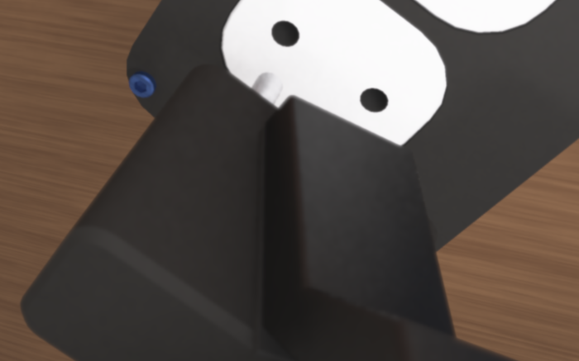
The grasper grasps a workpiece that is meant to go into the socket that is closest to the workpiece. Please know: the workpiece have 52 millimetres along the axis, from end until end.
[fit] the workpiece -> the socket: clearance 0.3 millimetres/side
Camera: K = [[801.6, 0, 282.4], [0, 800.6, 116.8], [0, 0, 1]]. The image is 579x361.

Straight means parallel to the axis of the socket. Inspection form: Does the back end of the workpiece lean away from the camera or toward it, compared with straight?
The back end leans 2° away from the camera.
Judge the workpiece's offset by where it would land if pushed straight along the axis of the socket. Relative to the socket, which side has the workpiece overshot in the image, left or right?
Right
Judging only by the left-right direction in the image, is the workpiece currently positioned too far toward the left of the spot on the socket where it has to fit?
No
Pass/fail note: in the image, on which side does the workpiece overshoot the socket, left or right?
Right
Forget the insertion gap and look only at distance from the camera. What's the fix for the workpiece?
Move it toward the camera.
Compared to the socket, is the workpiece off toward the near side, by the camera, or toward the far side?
Toward the far side, 1.9 mm.
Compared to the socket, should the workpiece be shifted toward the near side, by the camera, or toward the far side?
Toward the near side, 1.9 mm.
